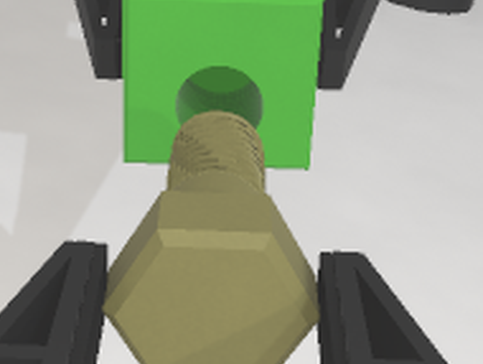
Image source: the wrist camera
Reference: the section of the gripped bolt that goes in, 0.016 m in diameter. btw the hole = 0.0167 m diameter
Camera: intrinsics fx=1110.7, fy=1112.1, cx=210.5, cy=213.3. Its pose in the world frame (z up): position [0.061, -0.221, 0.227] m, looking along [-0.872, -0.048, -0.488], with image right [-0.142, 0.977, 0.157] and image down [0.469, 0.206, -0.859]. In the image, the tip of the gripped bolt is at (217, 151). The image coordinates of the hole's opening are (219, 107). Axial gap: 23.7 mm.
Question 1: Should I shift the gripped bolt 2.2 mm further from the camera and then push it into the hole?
Yes. It's already straight, so go ahead.

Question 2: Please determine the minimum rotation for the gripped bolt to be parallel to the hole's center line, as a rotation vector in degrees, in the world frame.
[0, 0, 0]

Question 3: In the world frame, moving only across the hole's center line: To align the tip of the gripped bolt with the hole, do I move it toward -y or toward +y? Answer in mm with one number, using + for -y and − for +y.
-0.3

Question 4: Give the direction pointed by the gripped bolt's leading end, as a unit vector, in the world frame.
[-0.99, -0.12, -0.01]

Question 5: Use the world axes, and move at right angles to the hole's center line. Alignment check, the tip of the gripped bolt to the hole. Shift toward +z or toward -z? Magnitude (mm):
2.2 mm -z

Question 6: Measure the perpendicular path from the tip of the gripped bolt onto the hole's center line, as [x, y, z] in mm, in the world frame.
[0.0, 0.3, -2.2]

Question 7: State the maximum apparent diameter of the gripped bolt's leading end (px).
86

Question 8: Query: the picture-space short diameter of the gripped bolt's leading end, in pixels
77

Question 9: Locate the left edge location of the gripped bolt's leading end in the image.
(174, 150)

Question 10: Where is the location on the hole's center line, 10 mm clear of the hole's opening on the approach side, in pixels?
(218, 129)

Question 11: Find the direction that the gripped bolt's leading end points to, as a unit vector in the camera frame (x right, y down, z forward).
[0.02, -0.49, 0.87]

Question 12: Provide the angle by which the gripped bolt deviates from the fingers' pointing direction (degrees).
0.1

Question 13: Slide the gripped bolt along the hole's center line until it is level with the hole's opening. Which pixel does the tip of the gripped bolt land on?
(219, 96)
